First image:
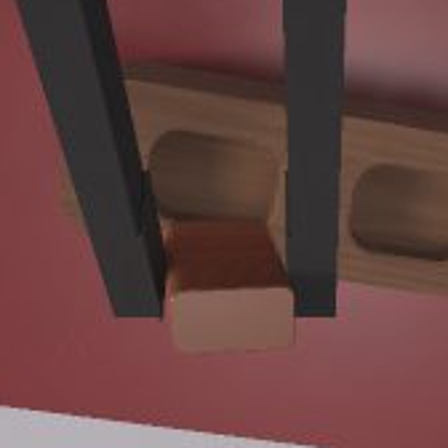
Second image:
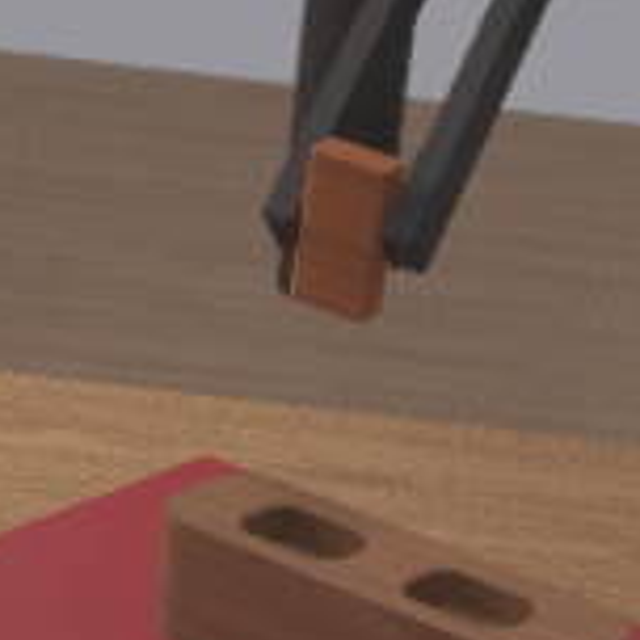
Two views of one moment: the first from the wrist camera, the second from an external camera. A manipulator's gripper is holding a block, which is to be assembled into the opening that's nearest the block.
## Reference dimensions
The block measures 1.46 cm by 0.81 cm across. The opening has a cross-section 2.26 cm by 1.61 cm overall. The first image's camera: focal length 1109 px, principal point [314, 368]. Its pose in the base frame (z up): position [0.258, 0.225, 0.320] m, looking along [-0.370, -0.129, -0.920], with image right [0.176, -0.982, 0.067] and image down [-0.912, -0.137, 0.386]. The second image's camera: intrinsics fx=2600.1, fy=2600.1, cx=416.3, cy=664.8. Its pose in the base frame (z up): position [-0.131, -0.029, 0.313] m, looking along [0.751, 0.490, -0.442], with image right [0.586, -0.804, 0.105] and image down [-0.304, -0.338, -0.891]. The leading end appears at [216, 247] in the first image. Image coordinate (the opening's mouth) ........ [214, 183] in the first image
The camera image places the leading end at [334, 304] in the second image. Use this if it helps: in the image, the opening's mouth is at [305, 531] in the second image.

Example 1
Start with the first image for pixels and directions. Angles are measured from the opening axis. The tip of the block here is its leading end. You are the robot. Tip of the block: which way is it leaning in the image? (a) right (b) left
b
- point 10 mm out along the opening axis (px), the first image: [213, 197]
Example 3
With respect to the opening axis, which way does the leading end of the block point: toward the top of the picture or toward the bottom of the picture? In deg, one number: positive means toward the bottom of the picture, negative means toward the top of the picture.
-2
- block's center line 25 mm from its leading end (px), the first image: [232, 314]
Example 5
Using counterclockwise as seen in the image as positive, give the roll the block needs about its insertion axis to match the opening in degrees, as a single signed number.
-10
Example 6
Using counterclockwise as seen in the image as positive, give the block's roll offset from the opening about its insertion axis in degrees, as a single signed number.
10
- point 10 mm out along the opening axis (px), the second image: [310, 479]
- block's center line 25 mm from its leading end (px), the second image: [357, 166]
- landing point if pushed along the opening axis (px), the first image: [220, 178]
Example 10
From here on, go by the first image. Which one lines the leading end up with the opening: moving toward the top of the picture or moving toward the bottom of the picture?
down
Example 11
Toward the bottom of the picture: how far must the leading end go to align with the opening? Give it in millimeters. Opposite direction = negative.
+0.9
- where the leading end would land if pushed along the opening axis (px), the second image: [313, 531]
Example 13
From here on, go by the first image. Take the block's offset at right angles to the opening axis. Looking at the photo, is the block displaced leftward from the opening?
No
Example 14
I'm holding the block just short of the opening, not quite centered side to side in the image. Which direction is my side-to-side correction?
Leftward.
